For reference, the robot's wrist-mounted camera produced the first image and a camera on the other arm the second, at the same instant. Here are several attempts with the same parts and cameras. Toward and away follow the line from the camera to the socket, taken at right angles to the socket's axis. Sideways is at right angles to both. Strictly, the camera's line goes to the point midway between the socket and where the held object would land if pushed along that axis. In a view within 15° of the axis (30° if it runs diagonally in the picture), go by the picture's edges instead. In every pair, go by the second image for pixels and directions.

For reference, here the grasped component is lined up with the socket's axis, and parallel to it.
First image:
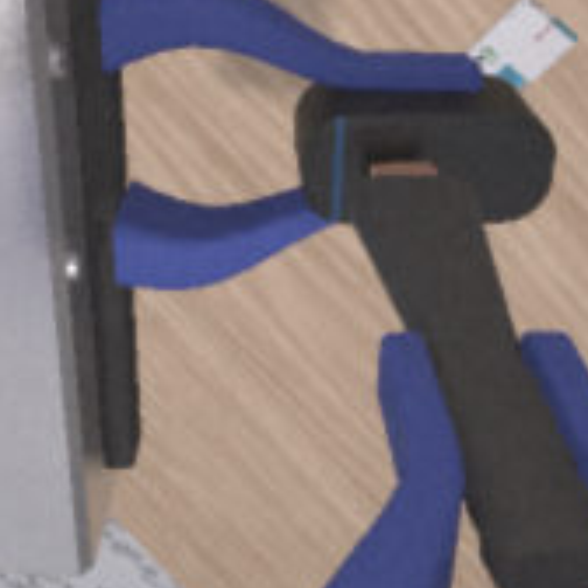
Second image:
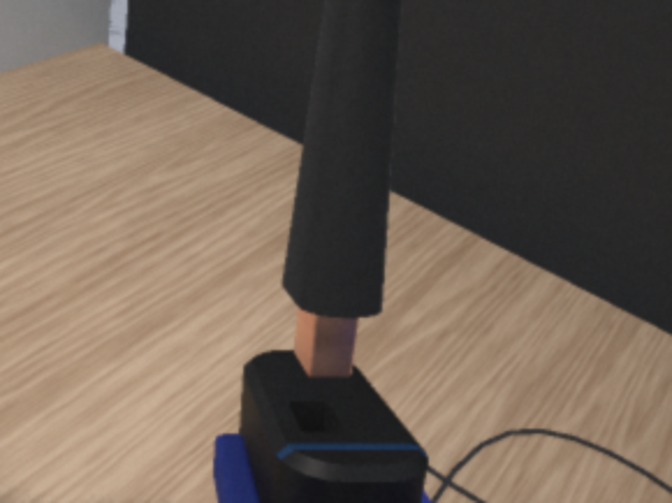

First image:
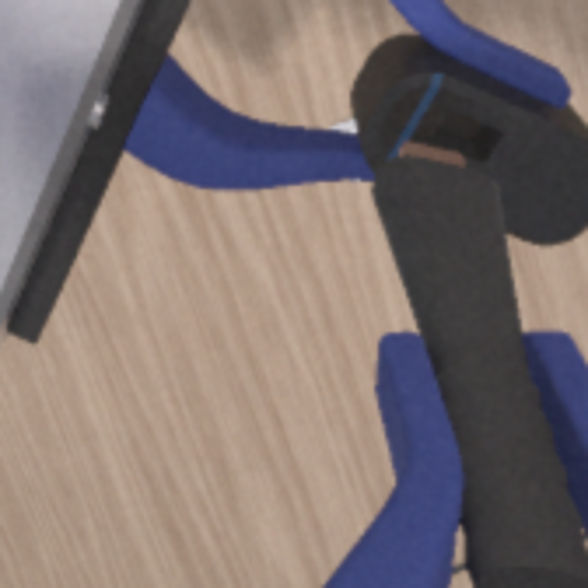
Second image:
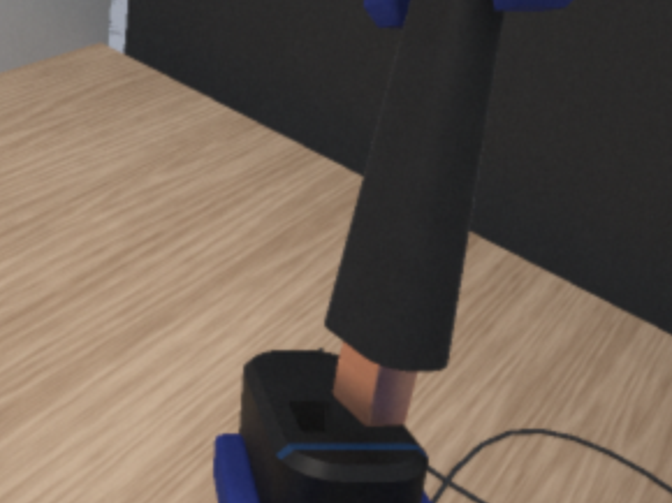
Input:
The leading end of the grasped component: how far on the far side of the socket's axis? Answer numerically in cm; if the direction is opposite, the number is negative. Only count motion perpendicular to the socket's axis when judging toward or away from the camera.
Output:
-0.25
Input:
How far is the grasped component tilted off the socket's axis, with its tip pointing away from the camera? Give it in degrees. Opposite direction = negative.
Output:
0
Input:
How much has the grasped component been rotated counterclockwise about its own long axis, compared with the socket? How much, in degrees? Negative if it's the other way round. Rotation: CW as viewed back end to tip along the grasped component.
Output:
+12

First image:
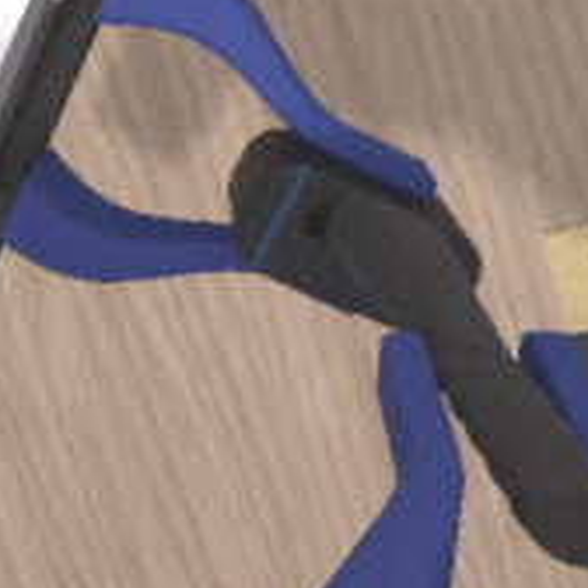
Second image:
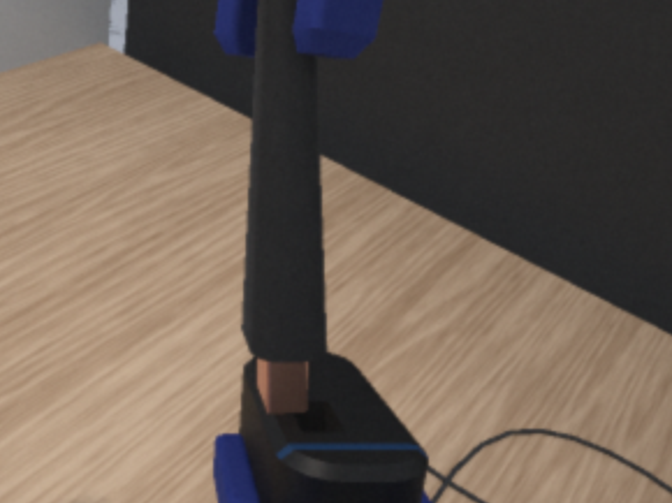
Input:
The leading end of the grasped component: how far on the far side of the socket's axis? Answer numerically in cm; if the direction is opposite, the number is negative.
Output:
+0.31
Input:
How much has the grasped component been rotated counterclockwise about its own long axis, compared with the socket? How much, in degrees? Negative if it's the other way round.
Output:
-1

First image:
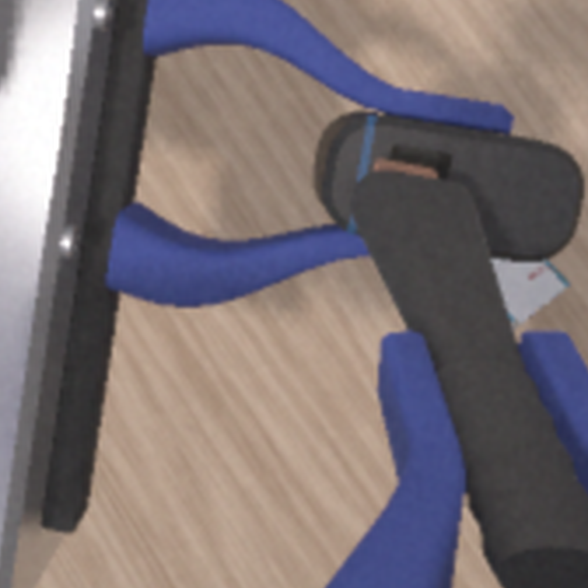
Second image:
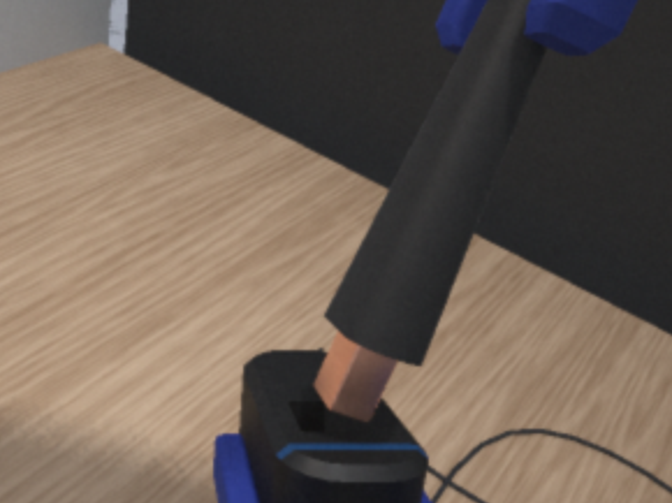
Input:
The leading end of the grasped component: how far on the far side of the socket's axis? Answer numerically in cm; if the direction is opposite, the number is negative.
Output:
-0.21
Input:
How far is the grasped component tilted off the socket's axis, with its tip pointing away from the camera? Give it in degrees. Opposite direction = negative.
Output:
-10
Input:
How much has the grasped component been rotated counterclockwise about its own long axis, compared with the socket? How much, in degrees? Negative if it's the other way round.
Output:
-3

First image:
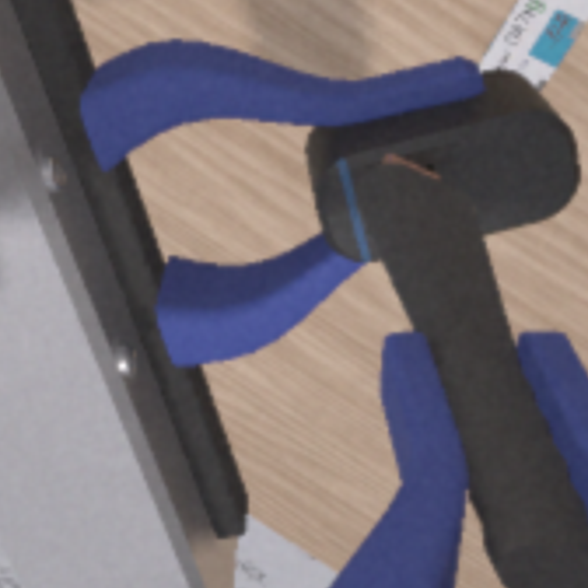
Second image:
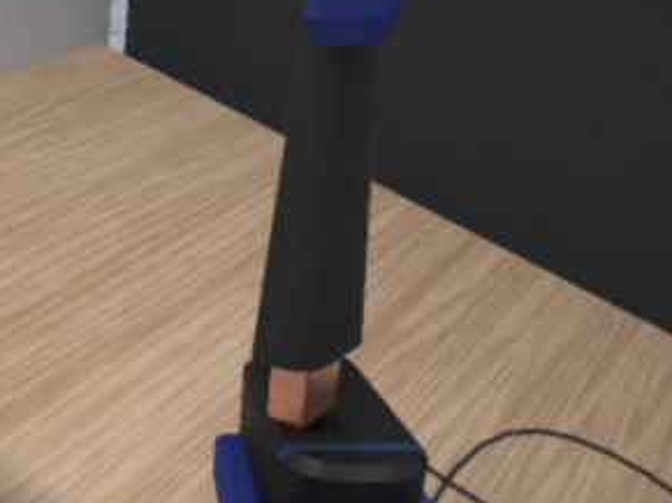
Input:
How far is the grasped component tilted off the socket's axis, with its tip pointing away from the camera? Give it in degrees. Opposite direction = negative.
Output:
+1
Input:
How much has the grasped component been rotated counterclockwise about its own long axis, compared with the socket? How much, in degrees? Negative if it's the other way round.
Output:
-42

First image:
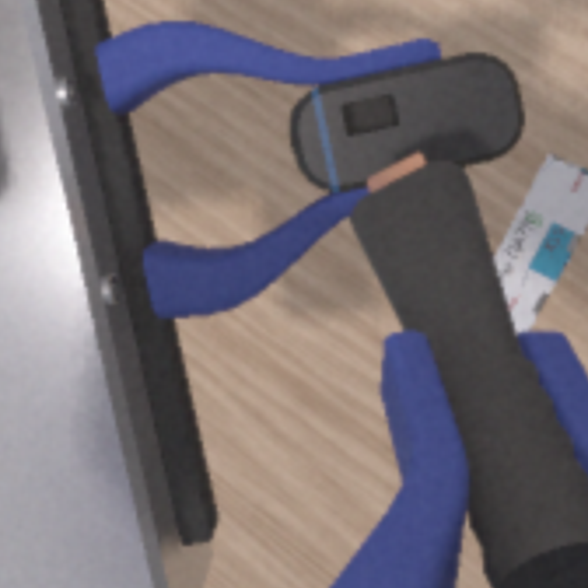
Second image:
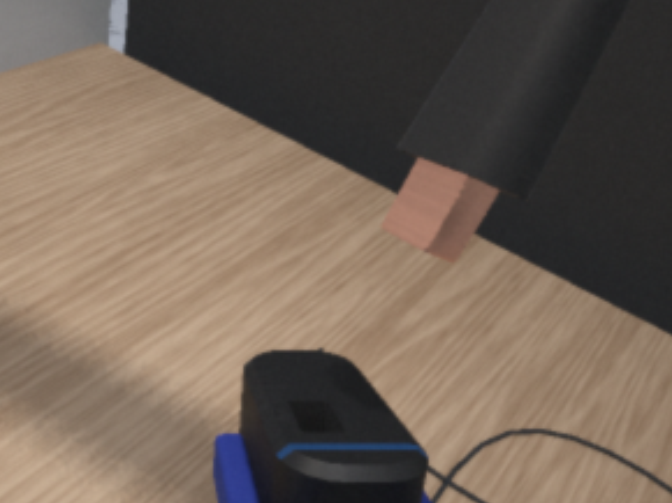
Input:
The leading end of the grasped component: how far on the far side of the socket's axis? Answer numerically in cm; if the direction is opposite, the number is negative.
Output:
+0.34
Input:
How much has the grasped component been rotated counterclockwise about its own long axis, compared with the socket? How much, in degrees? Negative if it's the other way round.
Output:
+18
